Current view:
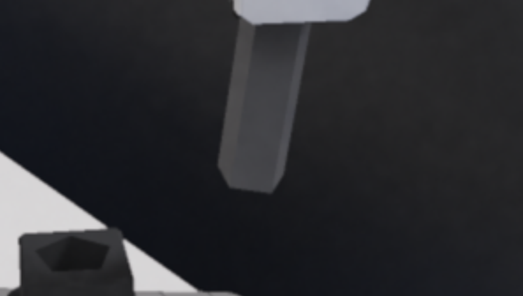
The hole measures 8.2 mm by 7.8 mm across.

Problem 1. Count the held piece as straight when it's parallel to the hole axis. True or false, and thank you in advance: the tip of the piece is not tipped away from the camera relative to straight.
False
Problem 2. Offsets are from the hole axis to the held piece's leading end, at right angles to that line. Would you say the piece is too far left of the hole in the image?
No
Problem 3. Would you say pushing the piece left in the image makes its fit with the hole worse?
No
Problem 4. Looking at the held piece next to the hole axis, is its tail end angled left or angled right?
Right
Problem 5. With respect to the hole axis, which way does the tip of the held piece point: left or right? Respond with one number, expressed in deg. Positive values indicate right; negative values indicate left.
-6
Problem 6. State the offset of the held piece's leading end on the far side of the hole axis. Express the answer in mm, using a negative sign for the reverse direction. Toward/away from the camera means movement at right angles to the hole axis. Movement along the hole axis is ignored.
+4
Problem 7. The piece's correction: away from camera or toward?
Toward the camera.
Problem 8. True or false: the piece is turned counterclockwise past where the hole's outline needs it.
False
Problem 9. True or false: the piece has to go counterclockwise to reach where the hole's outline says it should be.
True.
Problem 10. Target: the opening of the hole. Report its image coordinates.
[73, 254]
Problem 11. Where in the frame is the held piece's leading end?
[250, 175]
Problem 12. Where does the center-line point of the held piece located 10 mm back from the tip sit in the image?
[264, 91]
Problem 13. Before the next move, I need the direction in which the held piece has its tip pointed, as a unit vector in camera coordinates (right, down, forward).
[-0.07, 0.90, 0.42]
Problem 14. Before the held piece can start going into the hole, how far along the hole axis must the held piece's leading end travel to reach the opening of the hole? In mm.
8 mm
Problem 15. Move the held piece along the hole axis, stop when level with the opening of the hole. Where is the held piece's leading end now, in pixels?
[248, 242]
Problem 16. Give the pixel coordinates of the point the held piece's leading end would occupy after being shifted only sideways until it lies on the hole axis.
[72, 186]
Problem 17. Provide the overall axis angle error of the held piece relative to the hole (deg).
10
